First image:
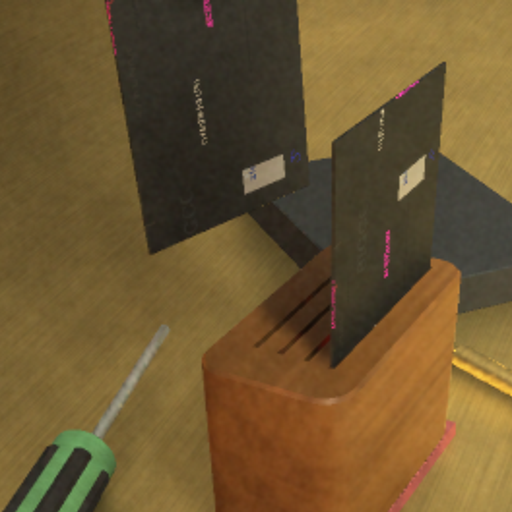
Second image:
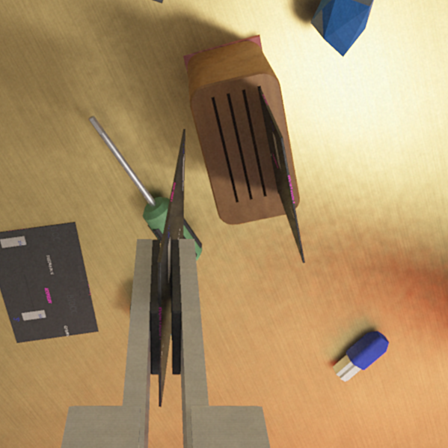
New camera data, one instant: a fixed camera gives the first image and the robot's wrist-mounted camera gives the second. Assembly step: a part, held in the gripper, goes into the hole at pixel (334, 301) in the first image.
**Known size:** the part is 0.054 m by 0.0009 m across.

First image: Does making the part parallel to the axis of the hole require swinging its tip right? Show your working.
Tip at [233, 218]
30 mm back along its center line: [219, 93]
If it were straight, that would be at [226, 95]
The difference has a component of 7.5 px left
At about 4.32 px/mm, that's 7.5 / 4.32 = 1.7 mm
Its back end leans asin(1.7 / 30) = 3° that way, so its tip points right
Final answer: No
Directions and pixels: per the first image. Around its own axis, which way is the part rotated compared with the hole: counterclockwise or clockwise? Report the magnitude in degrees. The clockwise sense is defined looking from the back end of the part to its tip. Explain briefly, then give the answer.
Across its tip, its midline runs from [154, 253] to [305, 186]
Matched to the hole, that would run from [174, 257] to [285, 183]
So it's rolled about 15° clockwise
Final answer: Clockwise, 15°
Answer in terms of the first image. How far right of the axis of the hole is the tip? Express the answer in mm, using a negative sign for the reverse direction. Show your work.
Tip at [233, 218], hole at [334, 301]
Gap along the axis ≈ 18.3 mm
Pushed straight in, it lands at [237, 283]
Its miss has a component of 96.4 px left
Scale that way ≈ 3.92 px/mm
Offset = 96.4 / 3.92 = 24.6 mm
Final answer: -24.6
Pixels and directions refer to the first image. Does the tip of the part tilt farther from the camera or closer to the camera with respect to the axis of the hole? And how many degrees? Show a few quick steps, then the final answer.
If it were straight, the part would be seen about 66° from end-on
It's seen about 70° from end-on
Its back end leans 70 - 66 = 4° farther from the camera, so its tip points closer to the camera
Final answer: Closer, 4°
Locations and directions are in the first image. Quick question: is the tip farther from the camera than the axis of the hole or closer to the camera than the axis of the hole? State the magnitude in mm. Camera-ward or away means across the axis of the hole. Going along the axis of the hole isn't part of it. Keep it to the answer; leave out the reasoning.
Farther, 11.8 mm
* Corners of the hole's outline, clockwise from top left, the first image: [279, 351], [378, 257], [383, 258], [284, 353]
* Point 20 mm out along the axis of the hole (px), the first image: [335, 227]
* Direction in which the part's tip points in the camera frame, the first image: [0.13, 0.82, 0.56]
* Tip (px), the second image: [183, 186]
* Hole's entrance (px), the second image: [240, 149]
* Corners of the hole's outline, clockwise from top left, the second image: [226, 95], [230, 94], [252, 197], [249, 198]
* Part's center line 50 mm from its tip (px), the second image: [172, 260]
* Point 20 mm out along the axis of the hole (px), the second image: [245, 170]
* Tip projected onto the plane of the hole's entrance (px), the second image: [182, 166]
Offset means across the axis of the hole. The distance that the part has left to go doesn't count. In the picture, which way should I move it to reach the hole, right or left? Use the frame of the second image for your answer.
right
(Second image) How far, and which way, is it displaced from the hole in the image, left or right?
26.8 mm left
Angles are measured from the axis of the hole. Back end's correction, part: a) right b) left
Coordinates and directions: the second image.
a
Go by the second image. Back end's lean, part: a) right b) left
b
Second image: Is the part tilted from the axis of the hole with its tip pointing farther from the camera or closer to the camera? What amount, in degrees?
Farther, 1°
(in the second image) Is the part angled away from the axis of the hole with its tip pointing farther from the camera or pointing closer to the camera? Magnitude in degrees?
Farther, 1°
